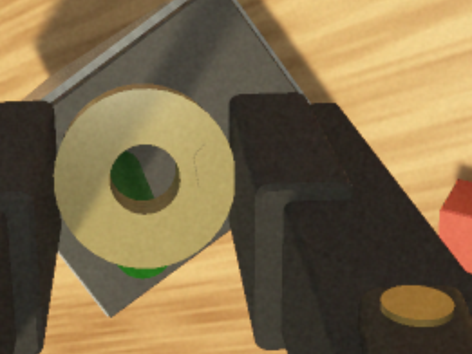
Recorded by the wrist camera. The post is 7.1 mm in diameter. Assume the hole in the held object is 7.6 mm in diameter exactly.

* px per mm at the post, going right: 8.6

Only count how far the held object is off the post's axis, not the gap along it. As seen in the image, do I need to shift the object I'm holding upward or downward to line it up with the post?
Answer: downward

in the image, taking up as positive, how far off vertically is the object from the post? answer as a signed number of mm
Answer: +9.9 mm
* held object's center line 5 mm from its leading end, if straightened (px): [145, 176]
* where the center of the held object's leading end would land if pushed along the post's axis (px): [141, 165]
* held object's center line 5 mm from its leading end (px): [143, 175]
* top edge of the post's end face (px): [143, 219]

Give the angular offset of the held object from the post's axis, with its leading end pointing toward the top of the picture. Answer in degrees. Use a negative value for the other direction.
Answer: -1
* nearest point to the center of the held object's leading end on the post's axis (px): [144, 252]
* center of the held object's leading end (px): [142, 168]

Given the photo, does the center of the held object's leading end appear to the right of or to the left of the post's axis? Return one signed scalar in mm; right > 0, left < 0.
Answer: -0.2

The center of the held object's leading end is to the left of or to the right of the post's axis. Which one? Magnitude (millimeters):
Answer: 0.2 mm left

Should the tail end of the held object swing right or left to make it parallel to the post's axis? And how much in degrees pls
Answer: 2° right
